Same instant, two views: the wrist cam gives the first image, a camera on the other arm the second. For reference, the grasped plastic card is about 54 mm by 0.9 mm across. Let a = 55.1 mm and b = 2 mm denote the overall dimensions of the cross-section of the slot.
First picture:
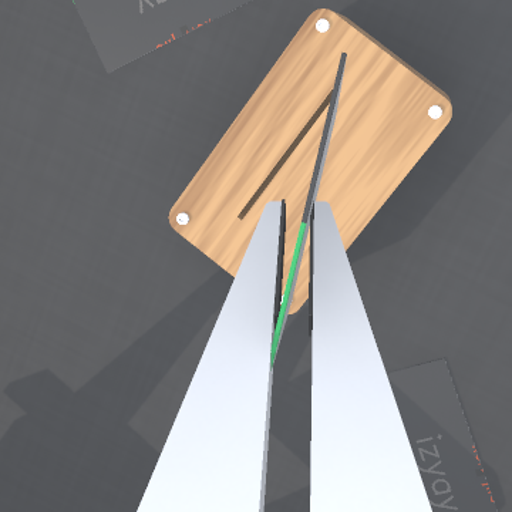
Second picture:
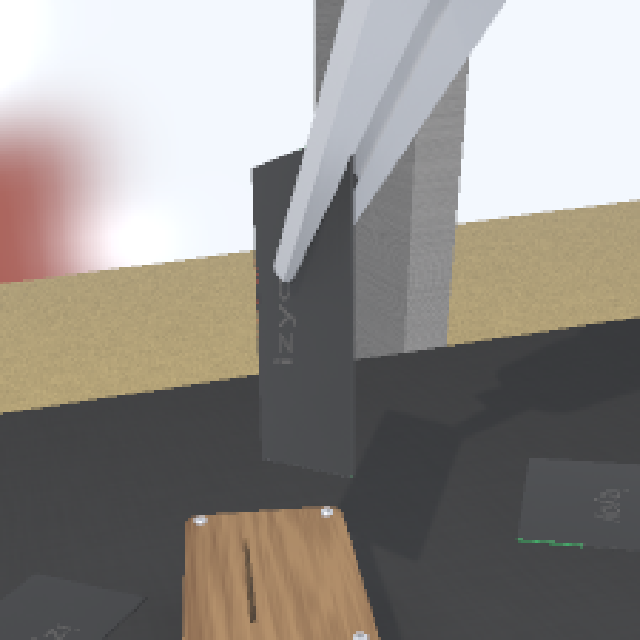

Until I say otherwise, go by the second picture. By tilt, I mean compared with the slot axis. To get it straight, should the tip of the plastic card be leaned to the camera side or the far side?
Lean it 15° to the far side.
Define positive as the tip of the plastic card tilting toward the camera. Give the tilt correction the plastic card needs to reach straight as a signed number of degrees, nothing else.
-15
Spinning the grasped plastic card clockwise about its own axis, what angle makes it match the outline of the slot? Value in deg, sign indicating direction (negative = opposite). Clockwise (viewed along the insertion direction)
24
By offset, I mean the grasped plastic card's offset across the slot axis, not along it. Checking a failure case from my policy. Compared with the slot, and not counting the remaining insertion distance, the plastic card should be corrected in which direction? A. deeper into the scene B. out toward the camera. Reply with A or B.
B
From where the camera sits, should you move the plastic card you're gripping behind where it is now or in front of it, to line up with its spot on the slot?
In front
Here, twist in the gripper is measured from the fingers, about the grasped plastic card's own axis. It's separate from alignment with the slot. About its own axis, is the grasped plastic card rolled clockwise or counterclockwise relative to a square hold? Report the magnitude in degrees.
13° clockwise
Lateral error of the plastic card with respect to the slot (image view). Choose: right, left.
Right
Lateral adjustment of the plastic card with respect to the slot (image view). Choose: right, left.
Left
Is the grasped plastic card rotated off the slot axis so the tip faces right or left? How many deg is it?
0°
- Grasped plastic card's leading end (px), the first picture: (312,206)
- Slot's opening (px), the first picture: (285,156)
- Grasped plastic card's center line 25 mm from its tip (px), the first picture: (311,208)
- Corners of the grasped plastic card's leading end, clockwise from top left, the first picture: (331,119), (334,120), (293,295), (290,294)
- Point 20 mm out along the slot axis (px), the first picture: (271,165)
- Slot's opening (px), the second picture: (249,576)
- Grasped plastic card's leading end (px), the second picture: (303,467)
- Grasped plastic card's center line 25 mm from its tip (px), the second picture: (302,382)
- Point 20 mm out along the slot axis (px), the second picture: (246,521)
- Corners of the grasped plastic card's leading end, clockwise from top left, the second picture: (263,459), (266,459), (350,476), (348,477)
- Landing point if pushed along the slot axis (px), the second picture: (304,569)
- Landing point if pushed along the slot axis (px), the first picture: (331,184)
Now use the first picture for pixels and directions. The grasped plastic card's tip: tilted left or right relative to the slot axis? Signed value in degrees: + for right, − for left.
-9
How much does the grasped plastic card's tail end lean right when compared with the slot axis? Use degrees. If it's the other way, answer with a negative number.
9
